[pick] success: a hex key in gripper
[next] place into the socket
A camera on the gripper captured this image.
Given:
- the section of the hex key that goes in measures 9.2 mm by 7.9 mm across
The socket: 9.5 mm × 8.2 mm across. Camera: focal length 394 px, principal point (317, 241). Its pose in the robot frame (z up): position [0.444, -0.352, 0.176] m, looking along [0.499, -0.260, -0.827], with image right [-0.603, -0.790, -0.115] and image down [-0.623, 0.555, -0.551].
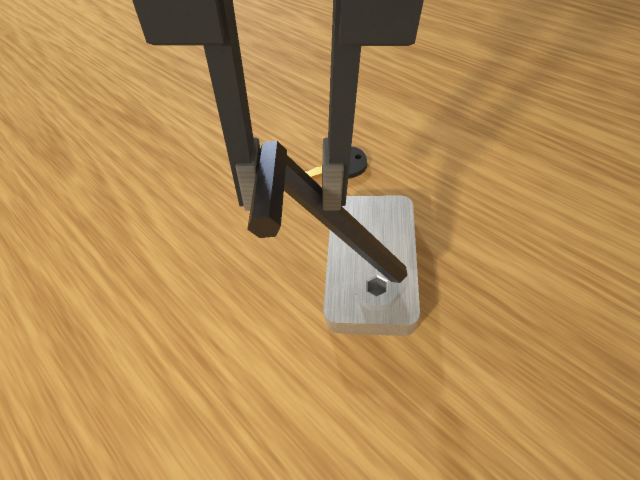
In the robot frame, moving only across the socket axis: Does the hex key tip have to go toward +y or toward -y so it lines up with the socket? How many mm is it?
8 mm +y
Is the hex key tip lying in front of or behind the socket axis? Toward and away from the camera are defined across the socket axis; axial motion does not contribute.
behind
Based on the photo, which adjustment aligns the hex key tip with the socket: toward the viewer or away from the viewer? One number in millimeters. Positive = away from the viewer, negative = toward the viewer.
-3
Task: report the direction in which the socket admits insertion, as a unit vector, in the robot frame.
[0.00, 0.00, -1.00]
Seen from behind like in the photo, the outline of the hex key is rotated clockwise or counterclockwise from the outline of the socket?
counterclockwise
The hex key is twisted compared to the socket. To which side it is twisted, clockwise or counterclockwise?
Counterclockwise
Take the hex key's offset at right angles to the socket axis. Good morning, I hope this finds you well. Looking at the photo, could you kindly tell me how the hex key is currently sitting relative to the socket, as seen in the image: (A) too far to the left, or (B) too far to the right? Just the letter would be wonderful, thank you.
B
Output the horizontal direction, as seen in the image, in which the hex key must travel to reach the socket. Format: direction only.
left
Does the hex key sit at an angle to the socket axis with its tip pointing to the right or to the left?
right
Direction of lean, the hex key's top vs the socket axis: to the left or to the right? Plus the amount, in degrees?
32.5° left
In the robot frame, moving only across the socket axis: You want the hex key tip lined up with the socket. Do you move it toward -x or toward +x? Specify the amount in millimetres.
4 mm +x
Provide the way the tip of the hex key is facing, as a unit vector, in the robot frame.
[-0.39, -0.37, -0.84]
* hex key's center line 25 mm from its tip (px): (367, 245)
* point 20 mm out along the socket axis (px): (377, 262)
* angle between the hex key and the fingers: 39.3°
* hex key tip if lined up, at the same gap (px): (377, 279)
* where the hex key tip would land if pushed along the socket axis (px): (398, 281)
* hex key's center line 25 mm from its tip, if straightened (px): (403, 242)
